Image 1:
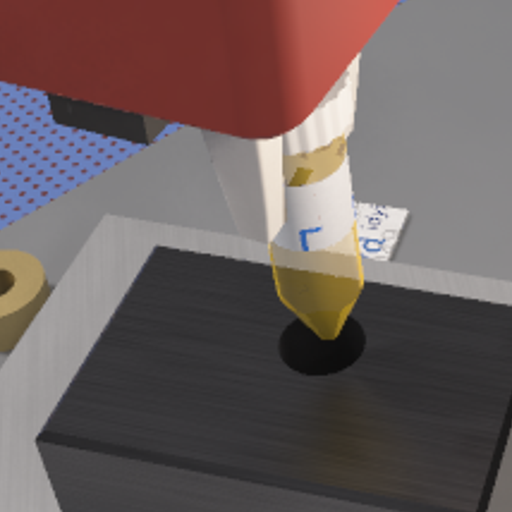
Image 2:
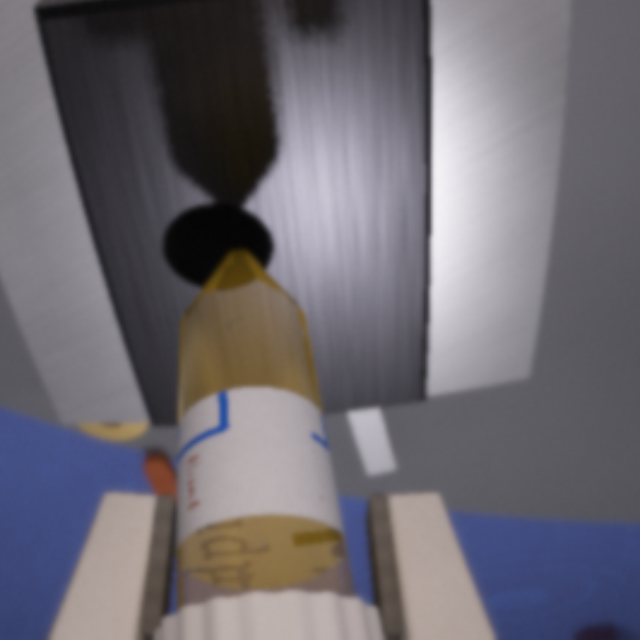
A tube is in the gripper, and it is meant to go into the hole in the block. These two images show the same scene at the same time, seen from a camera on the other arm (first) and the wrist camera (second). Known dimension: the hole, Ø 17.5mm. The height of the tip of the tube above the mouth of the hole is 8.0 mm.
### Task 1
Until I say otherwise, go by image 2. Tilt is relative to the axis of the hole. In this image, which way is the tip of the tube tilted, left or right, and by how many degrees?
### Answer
Left, 3 degrees
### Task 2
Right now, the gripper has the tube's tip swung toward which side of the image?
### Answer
Left
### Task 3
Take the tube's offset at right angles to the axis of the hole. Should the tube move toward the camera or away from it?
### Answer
away
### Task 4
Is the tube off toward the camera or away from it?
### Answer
toward
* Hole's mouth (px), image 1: (322, 342)
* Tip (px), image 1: (328, 331)
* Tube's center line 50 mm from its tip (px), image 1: (296, 141)
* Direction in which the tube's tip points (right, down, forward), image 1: [0.00, 0.72, 0.70]
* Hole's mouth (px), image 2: (217, 248)
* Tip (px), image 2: (239, 261)
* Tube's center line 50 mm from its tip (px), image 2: (263, 580)
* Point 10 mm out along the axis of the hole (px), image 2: (216, 290)
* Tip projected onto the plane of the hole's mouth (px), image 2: (239, 229)
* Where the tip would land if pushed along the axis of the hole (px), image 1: (332, 359)
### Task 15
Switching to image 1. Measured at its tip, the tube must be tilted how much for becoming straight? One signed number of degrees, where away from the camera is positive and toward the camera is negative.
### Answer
-2°
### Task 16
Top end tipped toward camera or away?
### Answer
toward
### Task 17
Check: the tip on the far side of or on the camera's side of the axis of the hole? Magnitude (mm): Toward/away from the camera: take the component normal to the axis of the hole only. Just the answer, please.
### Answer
Camera's side, 5 mm
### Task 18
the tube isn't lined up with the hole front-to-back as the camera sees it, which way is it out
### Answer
forward, toward the camera
